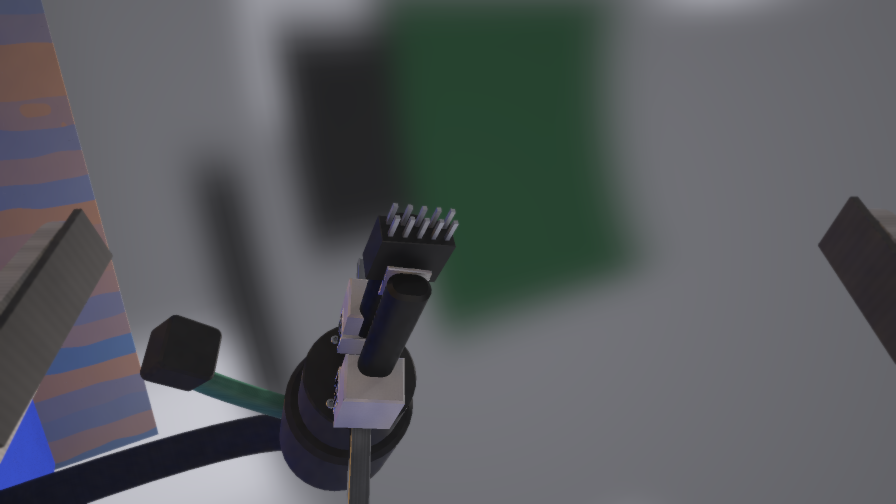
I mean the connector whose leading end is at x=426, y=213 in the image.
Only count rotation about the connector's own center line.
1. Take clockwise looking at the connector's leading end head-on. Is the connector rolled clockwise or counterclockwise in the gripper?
counterclockwise
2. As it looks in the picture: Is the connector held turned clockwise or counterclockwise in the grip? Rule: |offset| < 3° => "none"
counterclockwise
